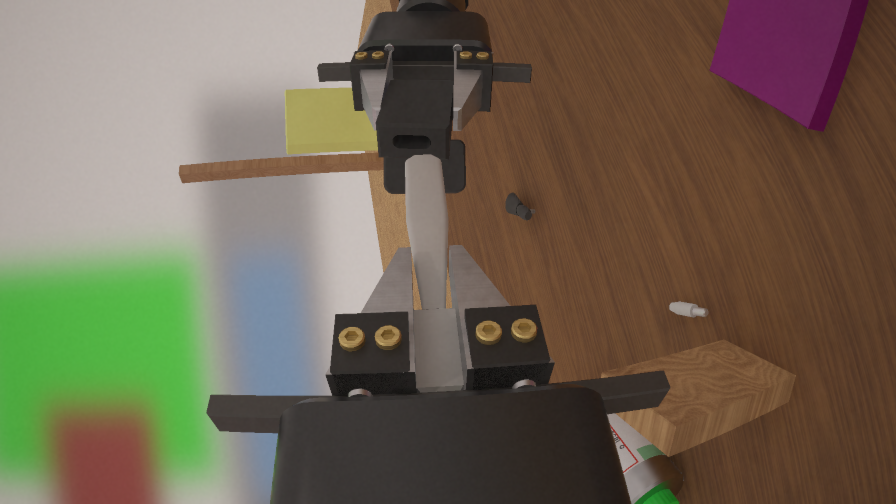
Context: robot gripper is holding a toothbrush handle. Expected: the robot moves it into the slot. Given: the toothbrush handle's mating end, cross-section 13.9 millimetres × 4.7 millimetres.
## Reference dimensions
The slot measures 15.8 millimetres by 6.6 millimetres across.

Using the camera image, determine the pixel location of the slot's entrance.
[411, 142]

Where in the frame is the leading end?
[422, 157]

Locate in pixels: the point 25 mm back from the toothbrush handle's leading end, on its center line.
[425, 195]

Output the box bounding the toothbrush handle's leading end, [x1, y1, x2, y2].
[412, 154, 433, 161]

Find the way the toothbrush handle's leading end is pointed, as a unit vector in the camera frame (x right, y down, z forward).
[-0.06, -0.67, 0.74]

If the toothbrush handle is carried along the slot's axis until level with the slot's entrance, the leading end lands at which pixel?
[425, 143]

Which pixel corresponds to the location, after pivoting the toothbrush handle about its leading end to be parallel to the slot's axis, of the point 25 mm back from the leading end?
[415, 198]

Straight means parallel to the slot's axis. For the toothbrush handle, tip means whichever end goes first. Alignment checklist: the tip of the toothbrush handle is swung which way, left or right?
left

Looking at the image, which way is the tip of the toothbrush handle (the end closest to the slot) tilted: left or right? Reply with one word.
left

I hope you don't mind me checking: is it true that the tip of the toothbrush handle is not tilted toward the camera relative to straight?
Yes

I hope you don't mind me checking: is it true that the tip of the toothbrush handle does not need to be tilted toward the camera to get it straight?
No

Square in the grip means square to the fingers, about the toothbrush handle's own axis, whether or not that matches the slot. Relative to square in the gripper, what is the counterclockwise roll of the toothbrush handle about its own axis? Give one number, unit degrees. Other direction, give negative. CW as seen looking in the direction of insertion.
0
